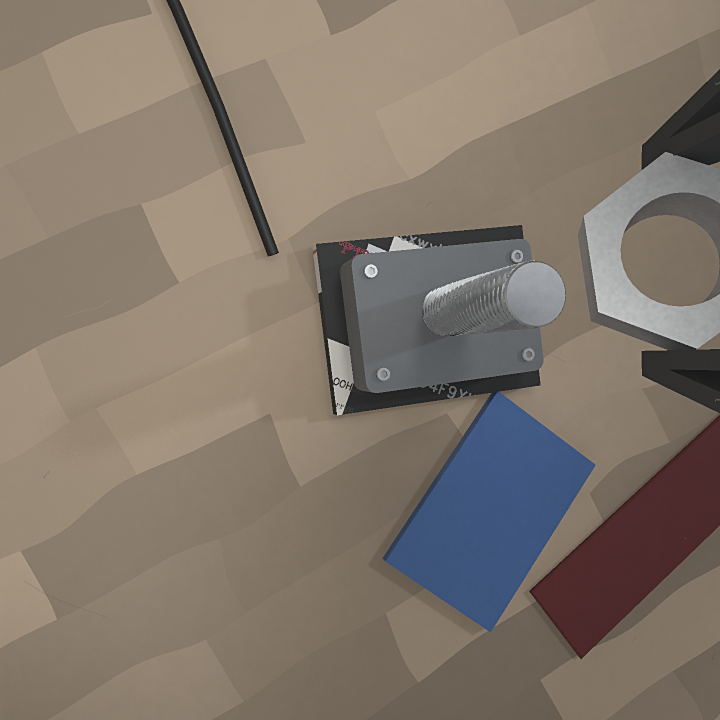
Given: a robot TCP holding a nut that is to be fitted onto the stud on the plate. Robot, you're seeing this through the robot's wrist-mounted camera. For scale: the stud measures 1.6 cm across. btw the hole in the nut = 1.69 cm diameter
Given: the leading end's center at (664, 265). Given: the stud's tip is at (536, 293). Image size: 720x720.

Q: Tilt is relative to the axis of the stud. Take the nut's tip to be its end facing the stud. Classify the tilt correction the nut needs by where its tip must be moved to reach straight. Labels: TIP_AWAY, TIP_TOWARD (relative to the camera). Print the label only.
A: TIP_TOWARD
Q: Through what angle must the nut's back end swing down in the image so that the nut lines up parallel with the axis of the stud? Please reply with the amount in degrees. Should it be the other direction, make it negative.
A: +8
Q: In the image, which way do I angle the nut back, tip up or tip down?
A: Tip up
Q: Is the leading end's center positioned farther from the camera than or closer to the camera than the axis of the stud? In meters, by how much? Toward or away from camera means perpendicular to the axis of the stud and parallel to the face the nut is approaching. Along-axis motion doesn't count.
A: 0.0007 m closer
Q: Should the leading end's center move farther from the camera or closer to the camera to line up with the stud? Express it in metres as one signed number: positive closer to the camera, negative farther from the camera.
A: -0.0007
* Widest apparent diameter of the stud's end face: 63 px
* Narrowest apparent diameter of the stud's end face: 58 px
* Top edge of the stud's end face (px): (530, 262)
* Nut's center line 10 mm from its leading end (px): (676, 253)
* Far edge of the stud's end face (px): (564, 288)
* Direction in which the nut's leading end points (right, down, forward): [0.22, 0.05, 0.97]
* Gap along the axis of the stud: 0.0471 m
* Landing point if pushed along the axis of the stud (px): (533, 291)
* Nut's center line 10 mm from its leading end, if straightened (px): (706, 257)
